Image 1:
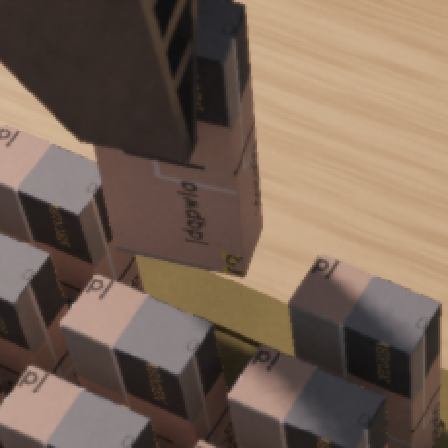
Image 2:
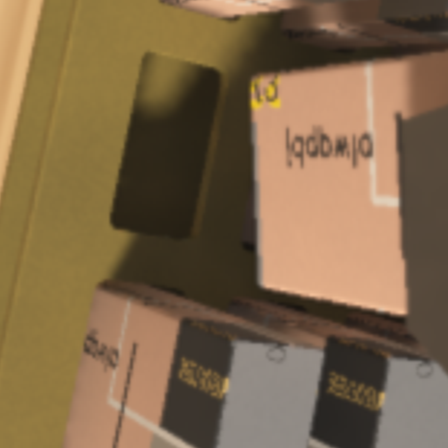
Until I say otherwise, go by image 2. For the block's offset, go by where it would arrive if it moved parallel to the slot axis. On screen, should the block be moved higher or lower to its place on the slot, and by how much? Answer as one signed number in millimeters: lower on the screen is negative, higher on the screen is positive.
+2.0 mm

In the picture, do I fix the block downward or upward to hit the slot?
Fix it upward in the picture.

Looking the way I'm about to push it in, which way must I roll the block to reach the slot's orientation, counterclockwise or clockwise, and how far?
Clockwise, 13°.

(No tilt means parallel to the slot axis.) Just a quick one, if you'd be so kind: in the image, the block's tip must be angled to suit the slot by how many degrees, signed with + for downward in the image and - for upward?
-3°

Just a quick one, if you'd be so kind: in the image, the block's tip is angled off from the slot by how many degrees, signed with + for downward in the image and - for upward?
+3°

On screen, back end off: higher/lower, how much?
Higher, 3°
